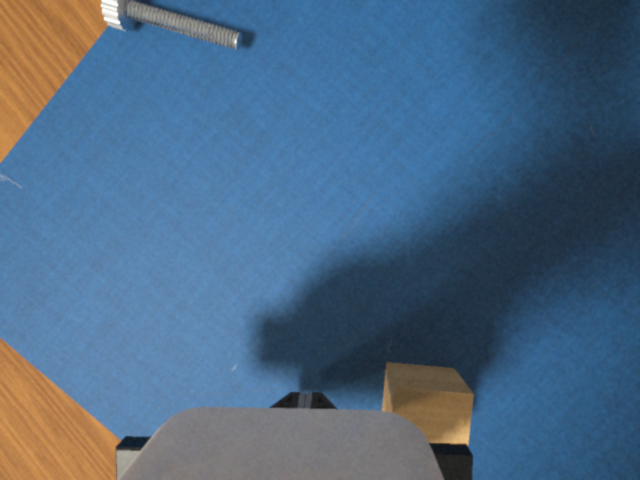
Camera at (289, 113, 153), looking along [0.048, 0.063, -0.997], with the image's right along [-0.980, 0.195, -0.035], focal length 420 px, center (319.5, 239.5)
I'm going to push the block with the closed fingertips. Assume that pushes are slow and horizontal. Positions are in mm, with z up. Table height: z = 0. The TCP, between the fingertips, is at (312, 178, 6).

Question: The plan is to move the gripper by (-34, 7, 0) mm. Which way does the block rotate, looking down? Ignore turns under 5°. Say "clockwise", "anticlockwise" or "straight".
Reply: straight
